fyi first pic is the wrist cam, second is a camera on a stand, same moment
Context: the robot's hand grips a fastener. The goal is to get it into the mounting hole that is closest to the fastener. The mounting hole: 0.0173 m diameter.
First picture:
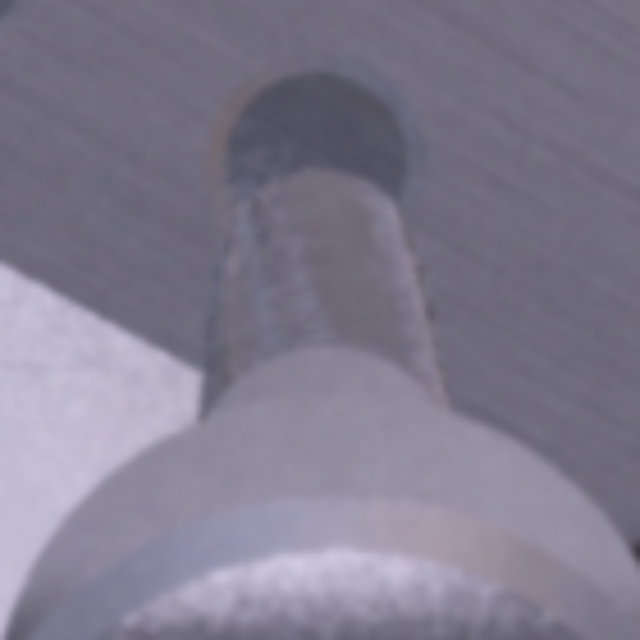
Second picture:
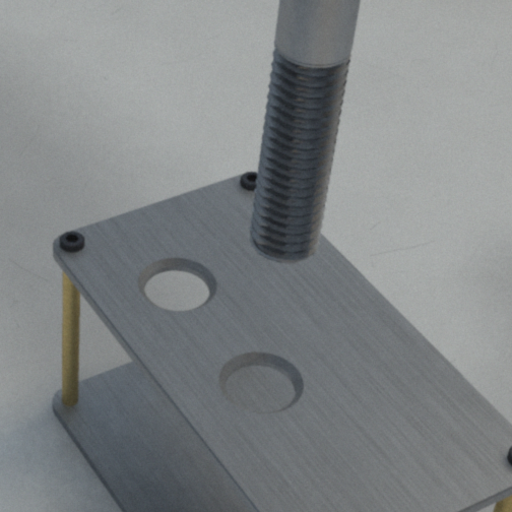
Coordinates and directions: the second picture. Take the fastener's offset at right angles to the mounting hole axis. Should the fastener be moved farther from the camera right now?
No
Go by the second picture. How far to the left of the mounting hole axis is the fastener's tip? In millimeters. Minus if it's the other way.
-1
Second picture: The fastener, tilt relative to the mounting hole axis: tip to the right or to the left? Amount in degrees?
Left, 0.2°
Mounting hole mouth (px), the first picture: (316, 168)
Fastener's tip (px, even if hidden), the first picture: (319, 269)
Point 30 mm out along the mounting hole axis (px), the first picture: (317, 239)
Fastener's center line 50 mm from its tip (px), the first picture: (326, 466)
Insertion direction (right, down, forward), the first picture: [0.00, -0.39, 0.92]
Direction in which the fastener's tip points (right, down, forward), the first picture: [0.00, -0.39, 0.92]
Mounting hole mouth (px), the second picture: (261, 382)
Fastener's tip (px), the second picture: (283, 242)
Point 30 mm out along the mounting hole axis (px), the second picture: (274, 292)
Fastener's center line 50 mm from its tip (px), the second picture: (311, 53)
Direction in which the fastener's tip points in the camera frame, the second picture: [-0.04, 0.74, 0.67]
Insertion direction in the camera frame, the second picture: [-0.04, 0.74, 0.67]
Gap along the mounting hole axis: 45 mm
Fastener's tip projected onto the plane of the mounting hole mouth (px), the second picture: (263, 380)
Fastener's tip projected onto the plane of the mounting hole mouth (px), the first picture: (318, 158)
